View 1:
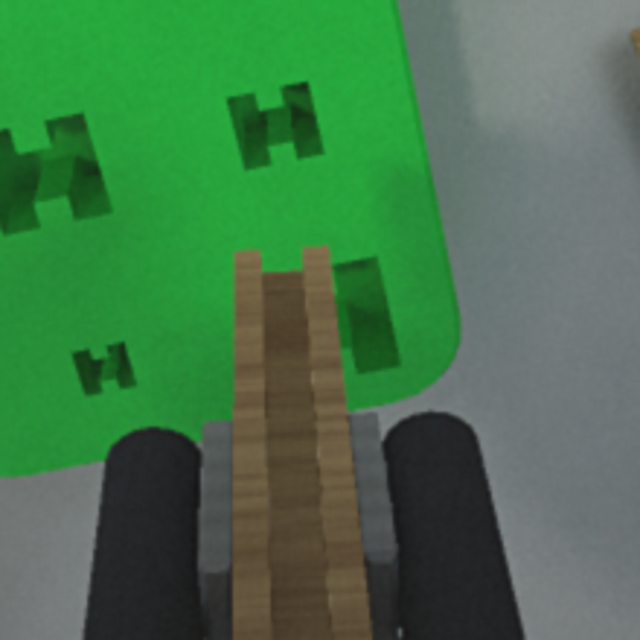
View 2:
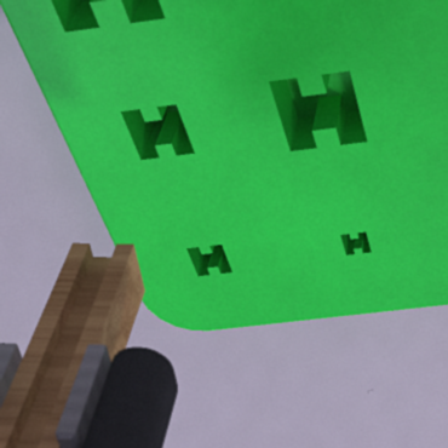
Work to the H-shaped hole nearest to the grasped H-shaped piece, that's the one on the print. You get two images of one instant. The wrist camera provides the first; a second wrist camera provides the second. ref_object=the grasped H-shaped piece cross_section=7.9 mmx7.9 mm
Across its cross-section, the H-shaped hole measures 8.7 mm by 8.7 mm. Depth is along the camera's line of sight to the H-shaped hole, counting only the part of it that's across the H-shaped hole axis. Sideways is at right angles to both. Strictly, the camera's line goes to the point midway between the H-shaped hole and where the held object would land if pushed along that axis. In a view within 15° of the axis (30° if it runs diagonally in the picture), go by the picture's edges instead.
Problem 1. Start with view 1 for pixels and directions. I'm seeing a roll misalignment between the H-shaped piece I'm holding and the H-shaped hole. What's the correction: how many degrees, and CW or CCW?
9.7° CCW

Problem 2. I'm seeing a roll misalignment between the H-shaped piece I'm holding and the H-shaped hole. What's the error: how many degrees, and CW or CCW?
9.7° CW
